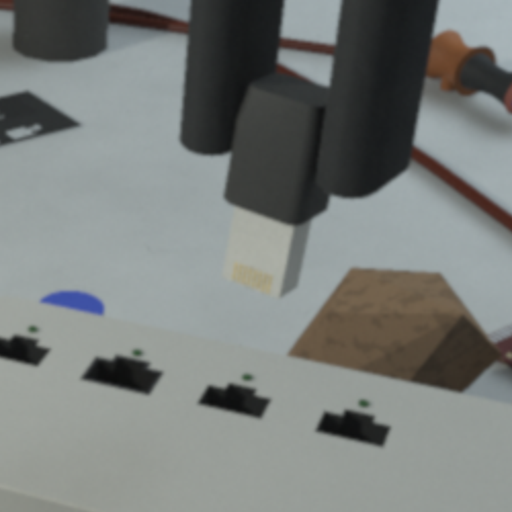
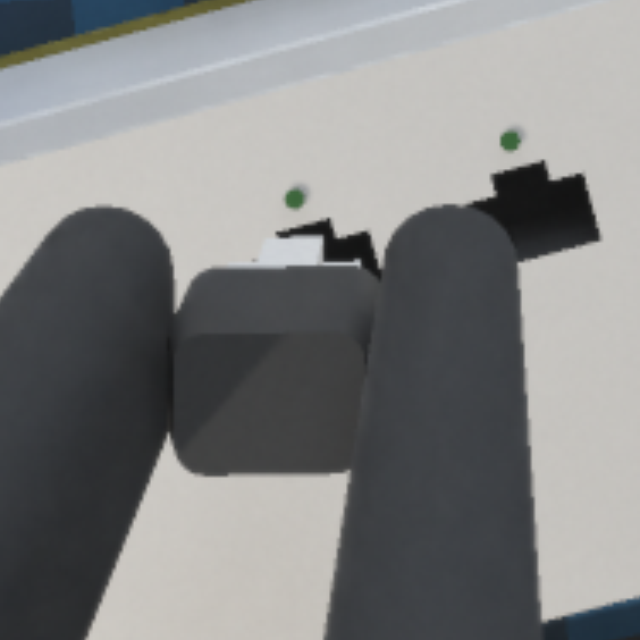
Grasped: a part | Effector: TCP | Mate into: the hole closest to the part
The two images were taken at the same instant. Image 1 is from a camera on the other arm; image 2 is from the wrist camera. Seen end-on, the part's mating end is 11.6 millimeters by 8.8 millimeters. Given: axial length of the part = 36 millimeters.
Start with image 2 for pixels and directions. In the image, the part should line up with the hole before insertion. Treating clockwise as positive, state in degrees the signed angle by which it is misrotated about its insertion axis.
+15°
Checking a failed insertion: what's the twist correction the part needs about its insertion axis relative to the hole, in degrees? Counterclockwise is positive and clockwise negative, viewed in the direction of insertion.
15°
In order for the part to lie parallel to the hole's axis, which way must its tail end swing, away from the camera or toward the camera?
Away
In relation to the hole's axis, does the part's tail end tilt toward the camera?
Yes
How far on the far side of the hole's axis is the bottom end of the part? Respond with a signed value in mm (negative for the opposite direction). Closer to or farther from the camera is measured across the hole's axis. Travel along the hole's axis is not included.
-4.7
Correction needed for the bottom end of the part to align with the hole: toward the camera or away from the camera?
Away
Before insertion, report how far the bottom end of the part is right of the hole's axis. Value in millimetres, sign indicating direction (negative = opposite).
-1.7
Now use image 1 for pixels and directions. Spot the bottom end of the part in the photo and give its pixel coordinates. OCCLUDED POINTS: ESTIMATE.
(259, 283)
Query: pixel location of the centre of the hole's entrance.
(234, 401)
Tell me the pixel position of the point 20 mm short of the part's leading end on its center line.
(280, 178)
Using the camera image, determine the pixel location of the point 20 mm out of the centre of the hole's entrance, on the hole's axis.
(245, 307)
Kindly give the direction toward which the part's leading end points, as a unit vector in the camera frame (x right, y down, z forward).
[-0.06, 0.83, 0.55]
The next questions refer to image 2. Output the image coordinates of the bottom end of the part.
(295, 298)
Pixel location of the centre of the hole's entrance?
(319, 279)
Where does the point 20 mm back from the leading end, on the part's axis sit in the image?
(282, 352)
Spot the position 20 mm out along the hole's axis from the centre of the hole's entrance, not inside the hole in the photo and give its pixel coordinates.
(303, 342)
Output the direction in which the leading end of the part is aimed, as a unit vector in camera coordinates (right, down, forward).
[-0.04, -0.11, 0.99]
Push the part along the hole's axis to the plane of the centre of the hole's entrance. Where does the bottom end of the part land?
(314, 231)
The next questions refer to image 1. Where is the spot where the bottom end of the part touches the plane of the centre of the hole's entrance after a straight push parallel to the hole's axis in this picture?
(246, 389)
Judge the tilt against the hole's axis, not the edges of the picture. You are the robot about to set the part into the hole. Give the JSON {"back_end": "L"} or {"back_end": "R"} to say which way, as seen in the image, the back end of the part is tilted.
{"back_end": "R"}
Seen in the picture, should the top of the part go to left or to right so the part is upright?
left
